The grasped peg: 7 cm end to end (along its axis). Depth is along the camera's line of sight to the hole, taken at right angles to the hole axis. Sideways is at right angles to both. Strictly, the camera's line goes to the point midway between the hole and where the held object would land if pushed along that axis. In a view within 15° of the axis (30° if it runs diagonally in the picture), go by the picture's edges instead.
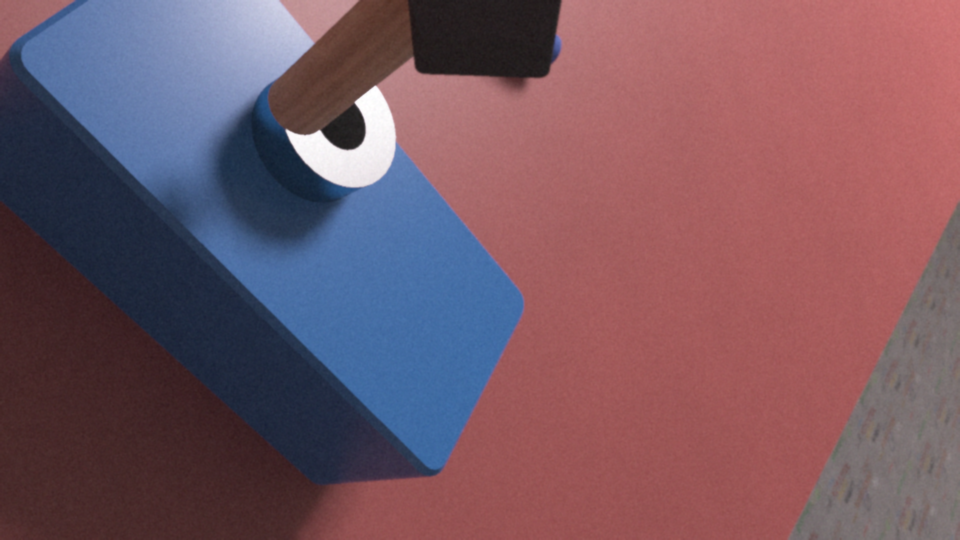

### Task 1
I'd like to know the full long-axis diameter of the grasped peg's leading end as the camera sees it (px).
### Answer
49 px
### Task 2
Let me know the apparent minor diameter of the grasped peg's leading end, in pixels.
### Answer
38 px
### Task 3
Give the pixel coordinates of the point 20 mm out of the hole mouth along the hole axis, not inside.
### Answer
[410, 79]
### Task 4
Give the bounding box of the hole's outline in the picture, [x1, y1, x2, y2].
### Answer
[314, 91, 366, 150]
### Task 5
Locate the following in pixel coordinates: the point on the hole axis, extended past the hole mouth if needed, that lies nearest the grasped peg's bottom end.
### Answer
[355, 112]
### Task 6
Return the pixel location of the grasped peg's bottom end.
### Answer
[294, 108]
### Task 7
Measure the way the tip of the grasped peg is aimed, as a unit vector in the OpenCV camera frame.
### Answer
[-0.62, 0.25, 0.75]
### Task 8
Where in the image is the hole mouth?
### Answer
[341, 121]
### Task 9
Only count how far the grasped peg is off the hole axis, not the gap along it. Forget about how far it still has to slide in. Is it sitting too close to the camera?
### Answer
Yes
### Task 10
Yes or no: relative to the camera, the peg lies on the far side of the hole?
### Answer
No
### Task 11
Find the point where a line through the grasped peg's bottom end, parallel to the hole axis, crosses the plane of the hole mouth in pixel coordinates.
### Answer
[280, 118]
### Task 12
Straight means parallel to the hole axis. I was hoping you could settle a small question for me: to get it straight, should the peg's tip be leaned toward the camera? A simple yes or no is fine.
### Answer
Yes
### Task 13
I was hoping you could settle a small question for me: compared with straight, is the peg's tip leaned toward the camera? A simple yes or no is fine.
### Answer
No
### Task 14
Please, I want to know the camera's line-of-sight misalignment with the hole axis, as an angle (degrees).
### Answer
43°
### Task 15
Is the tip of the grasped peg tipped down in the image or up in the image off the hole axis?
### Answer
down
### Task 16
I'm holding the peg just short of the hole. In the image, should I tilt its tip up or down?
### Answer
Up
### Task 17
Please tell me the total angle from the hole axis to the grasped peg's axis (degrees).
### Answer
6°
